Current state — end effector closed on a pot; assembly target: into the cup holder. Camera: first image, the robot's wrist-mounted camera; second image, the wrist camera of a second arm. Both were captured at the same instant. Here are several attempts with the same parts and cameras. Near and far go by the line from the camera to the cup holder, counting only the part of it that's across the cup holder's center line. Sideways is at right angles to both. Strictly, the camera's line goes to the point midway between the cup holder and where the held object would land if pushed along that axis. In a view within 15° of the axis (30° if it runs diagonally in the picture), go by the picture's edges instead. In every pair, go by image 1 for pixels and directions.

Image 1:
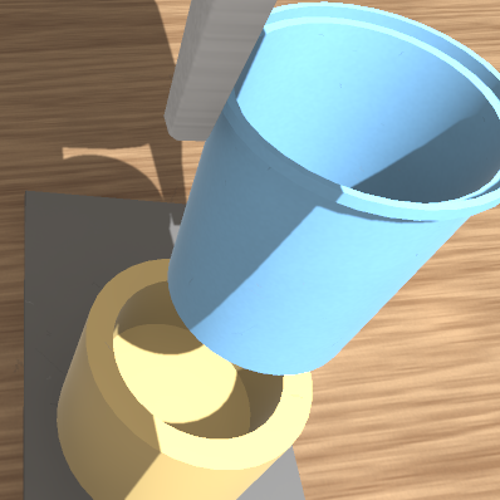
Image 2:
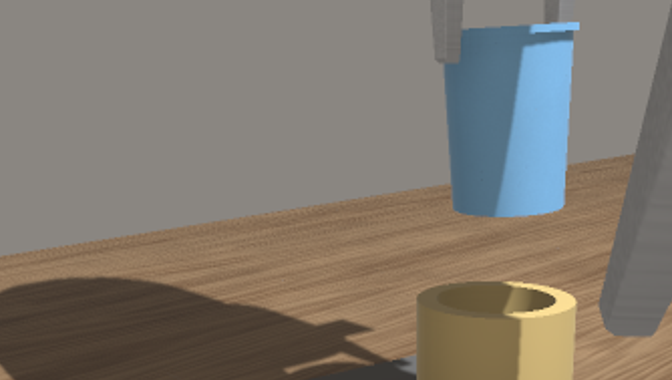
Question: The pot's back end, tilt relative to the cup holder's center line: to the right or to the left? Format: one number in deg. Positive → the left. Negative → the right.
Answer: 2
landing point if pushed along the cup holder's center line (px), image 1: (210, 360)

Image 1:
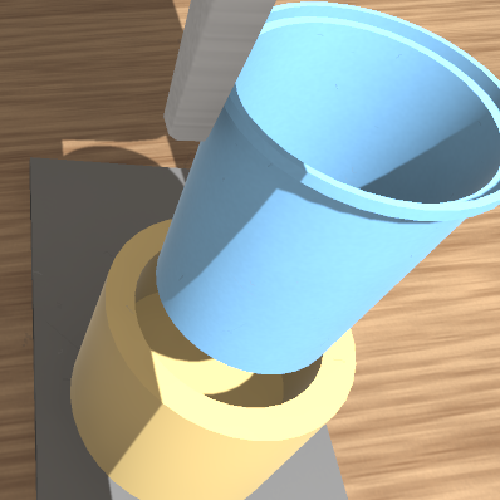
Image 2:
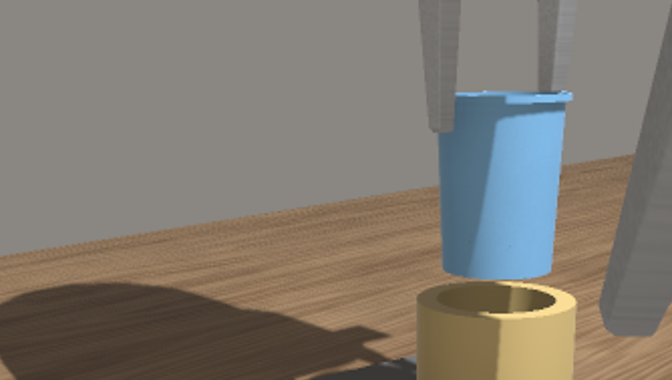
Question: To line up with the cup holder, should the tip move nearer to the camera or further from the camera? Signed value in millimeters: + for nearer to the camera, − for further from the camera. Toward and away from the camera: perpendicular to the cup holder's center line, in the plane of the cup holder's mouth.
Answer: 0.0
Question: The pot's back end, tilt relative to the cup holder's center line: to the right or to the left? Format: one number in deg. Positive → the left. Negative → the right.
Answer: 0
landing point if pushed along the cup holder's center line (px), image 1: (227, 316)

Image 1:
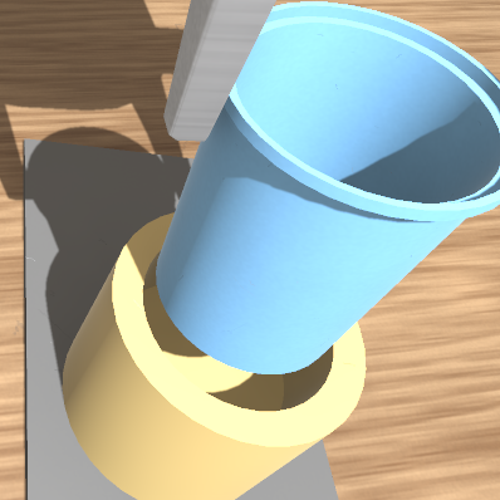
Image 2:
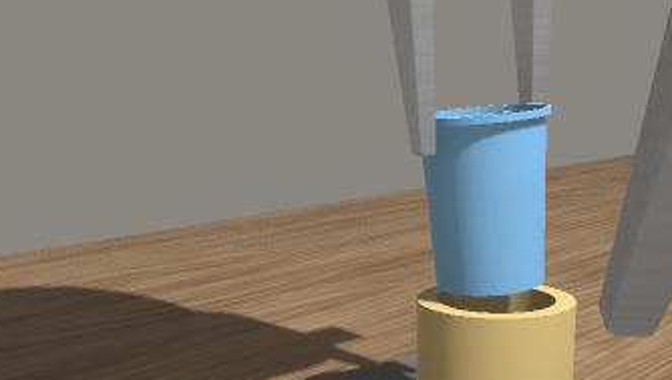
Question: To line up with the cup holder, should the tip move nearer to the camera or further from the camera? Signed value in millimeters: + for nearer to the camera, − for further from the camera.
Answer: 1.7
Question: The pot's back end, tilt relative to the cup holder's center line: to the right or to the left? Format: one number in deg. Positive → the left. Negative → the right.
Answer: 4
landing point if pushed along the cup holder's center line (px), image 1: (233, 302)

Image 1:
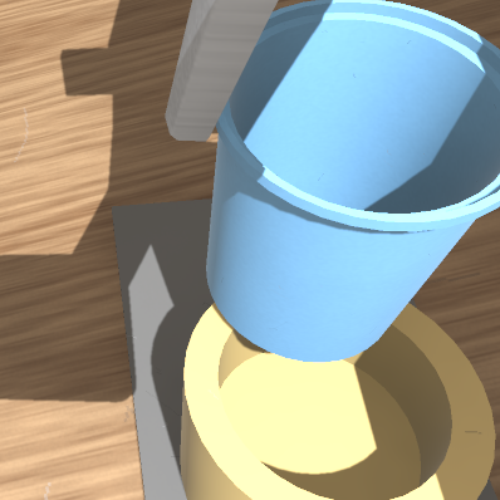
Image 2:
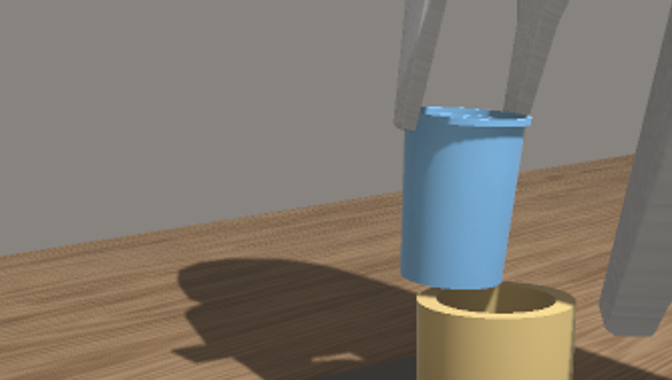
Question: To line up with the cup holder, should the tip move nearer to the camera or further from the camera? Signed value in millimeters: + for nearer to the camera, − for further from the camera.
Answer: 17.1
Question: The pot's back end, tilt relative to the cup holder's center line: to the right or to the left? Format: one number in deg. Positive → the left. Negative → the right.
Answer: -4
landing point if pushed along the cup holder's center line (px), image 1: (294, 288)
